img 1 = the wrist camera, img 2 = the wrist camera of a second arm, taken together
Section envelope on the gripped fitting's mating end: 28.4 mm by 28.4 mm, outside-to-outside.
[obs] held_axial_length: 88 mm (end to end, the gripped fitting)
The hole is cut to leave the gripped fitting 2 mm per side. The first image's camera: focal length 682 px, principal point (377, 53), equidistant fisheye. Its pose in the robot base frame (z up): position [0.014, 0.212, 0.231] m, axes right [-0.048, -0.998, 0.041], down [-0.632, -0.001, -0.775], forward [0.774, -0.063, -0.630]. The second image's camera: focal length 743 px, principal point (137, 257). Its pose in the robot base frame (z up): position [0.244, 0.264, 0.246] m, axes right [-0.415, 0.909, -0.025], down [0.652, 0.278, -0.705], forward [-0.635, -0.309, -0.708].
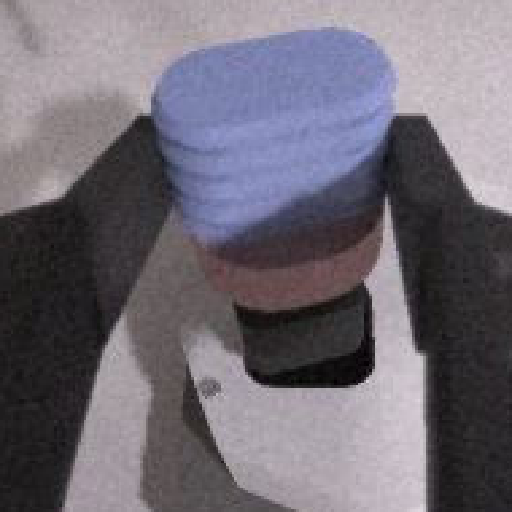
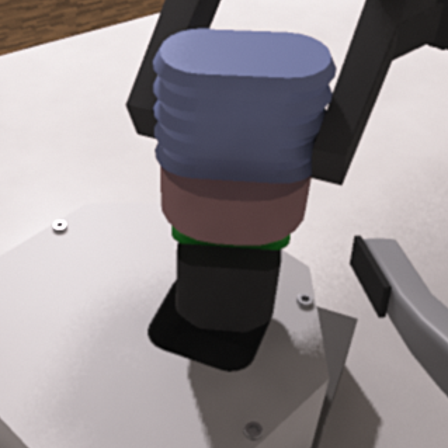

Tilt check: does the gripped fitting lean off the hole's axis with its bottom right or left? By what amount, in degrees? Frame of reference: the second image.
0 degrees
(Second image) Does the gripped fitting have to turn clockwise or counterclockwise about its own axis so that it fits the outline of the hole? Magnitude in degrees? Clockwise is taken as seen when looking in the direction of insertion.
17 degrees clockwise
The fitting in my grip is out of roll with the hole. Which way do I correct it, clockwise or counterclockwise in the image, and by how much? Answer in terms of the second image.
Clockwise, by 17°.
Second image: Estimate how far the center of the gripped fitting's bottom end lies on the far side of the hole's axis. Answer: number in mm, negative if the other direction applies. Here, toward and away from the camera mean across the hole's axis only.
2.0
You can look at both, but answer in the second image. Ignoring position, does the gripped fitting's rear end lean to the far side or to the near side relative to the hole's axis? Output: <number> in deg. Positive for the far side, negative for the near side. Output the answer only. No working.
0
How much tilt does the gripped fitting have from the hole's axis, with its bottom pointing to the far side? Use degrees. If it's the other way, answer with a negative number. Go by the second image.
0
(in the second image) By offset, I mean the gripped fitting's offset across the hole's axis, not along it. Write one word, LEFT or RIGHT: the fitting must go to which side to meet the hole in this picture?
LEFT
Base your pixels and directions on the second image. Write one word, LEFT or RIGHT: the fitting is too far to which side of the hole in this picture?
RIGHT
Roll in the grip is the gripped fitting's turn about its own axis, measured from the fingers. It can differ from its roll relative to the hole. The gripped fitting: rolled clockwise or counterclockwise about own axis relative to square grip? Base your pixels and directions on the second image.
counterclockwise
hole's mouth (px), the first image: (309, 330)
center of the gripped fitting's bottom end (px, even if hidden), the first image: (297, 332)
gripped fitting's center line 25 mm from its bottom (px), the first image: (291, 282)
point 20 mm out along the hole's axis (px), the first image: (305, 292)
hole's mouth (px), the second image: (211, 319)
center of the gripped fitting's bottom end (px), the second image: (224, 307)
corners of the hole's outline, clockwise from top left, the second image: (182, 270), (276, 299), (244, 375), (142, 341)
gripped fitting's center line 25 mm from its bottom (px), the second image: (228, 249)
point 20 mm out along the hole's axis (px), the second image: (214, 275)
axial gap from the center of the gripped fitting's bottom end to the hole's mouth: 4.2 mm
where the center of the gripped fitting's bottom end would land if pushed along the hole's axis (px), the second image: (223, 315)
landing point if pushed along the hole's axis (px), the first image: (298, 339)
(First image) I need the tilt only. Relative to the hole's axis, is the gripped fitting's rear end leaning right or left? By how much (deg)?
0 degrees
